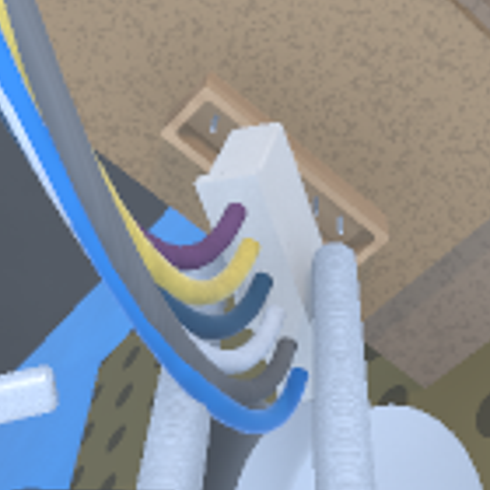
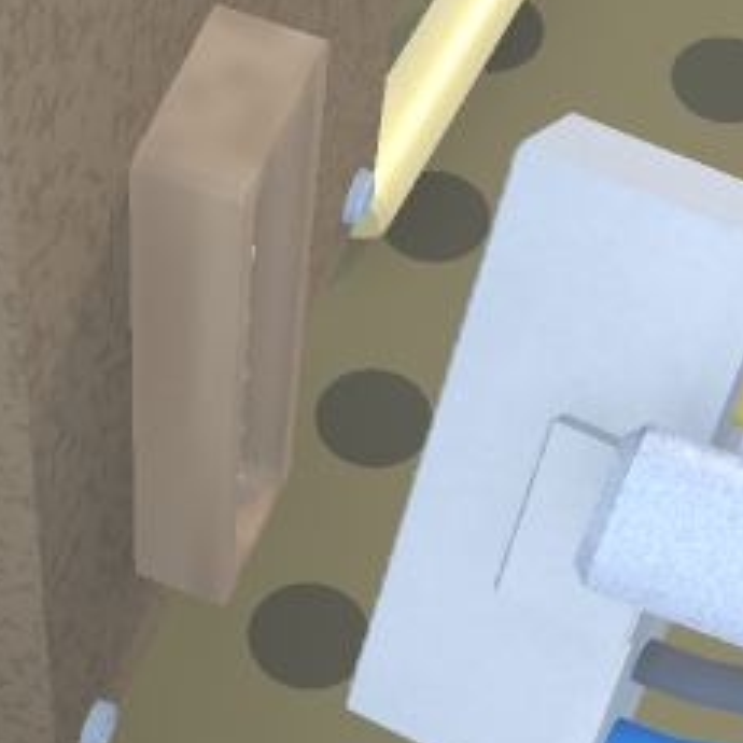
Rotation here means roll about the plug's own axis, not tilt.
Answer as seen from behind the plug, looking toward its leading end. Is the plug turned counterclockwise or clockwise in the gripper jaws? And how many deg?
18 deg counterclockwise

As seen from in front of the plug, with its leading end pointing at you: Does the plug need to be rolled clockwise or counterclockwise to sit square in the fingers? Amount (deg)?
18 deg counterclockwise
